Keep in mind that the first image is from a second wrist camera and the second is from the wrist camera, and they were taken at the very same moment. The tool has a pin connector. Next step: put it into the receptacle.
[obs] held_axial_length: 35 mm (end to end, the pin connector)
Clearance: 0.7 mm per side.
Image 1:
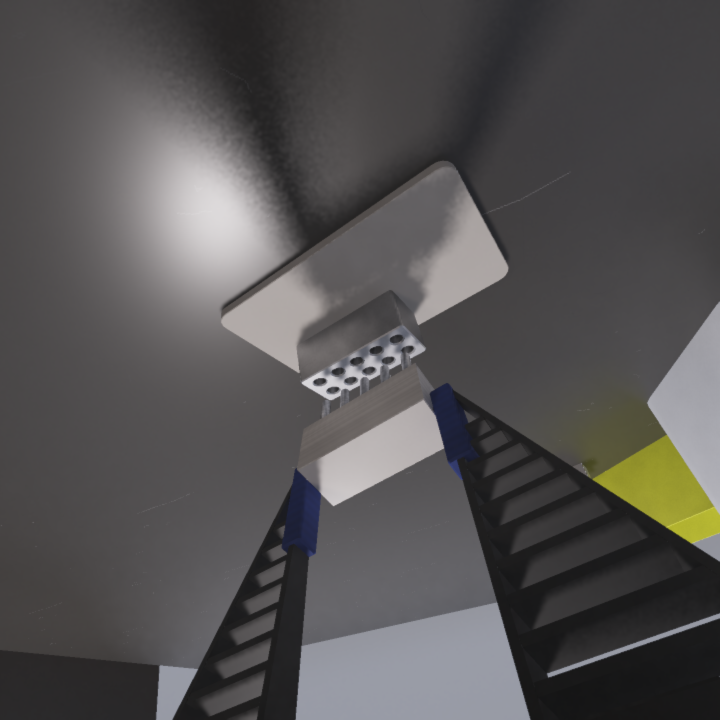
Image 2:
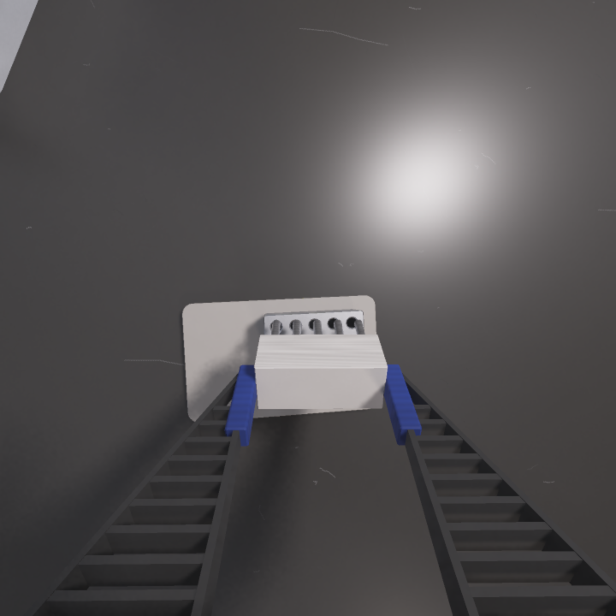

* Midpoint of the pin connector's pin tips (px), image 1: x=371, y=389
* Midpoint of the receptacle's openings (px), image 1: x=363, y=366
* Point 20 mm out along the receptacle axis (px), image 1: x=374, y=416
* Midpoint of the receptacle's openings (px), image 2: x=315, y=334
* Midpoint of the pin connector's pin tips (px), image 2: x=317, y=331
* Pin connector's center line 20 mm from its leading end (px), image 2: x=319, y=361
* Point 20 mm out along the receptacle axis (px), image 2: x=321, y=339
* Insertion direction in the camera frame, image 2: [-0.10, -0.03, 0.99]
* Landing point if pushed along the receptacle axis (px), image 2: x=314, y=329
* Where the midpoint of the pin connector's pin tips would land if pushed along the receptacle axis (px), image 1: x=366, y=368

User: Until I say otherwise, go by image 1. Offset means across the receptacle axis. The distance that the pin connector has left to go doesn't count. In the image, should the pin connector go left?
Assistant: Yes

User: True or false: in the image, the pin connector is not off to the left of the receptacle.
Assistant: True

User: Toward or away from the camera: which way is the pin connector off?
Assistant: Away from the camera

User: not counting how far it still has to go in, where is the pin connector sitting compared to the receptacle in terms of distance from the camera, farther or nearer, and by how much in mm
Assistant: farther, 2 mm

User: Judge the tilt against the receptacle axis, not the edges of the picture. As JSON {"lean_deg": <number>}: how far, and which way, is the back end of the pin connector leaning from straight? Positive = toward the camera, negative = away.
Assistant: {"lean_deg": 26}

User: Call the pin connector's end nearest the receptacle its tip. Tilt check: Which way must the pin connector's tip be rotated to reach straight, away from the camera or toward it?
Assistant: The tip must be rotated 26° toward the camera.
